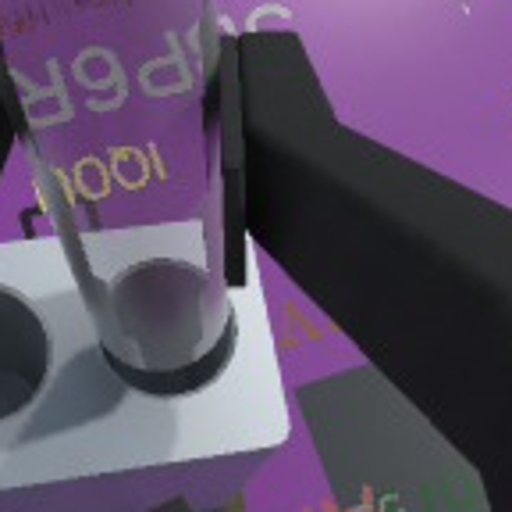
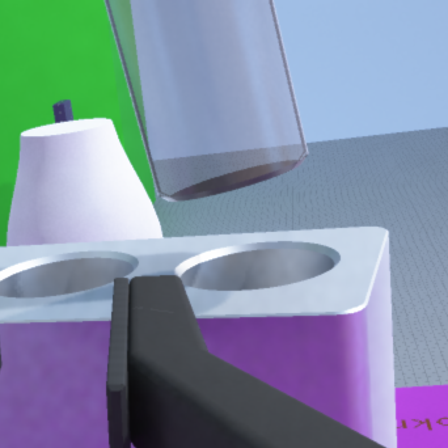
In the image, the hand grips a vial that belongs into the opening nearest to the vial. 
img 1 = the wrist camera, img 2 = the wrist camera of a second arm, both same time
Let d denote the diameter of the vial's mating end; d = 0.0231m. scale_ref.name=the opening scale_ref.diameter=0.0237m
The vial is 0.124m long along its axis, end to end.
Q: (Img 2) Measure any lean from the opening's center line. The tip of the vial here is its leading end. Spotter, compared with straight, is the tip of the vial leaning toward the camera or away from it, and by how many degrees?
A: Toward the camera, 4°
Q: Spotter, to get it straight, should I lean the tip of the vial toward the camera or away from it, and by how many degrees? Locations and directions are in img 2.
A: Away from the camera, 4°
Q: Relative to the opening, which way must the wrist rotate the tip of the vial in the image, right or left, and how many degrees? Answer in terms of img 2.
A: Left, 9 degrees
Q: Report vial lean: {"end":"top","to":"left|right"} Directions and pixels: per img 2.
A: {"end":"top","to":"left"}
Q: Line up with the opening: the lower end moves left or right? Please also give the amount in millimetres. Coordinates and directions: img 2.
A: Right, 2.1 mm
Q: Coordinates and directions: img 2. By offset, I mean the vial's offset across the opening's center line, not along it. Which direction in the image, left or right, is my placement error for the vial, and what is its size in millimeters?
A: Left, 2.1 mm
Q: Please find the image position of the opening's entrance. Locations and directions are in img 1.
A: (165, 327)
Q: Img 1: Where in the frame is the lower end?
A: (160, 303)
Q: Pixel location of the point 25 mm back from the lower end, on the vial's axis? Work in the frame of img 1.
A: (148, 249)
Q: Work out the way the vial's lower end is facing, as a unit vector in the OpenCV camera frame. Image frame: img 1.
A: [0.04, 0.44, 0.90]
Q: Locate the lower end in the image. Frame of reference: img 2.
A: (233, 180)
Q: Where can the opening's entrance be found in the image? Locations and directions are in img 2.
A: (255, 264)
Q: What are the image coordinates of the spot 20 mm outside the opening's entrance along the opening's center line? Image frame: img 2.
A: (243, 133)
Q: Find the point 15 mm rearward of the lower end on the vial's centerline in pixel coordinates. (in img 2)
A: (208, 80)
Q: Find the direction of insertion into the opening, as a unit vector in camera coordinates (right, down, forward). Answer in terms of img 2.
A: [0.14, 0.92, 0.36]
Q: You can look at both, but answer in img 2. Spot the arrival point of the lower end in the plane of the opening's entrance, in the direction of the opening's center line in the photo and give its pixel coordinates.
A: (241, 264)
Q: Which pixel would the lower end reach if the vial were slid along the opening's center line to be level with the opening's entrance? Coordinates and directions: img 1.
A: (152, 327)
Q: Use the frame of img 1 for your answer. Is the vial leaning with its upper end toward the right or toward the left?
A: Its upper end is leaning toward the left.
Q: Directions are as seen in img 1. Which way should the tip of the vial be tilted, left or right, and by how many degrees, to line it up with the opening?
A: Left, 9 degrees
